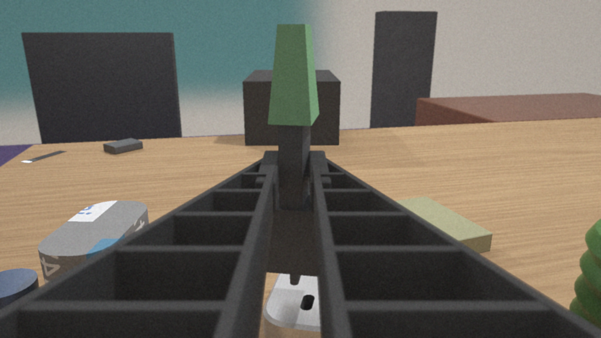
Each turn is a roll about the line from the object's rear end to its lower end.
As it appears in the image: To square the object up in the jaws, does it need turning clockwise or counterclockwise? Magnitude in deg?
Counterclockwise, 9°
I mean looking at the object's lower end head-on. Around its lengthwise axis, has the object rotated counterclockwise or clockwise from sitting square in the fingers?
Counterclockwise
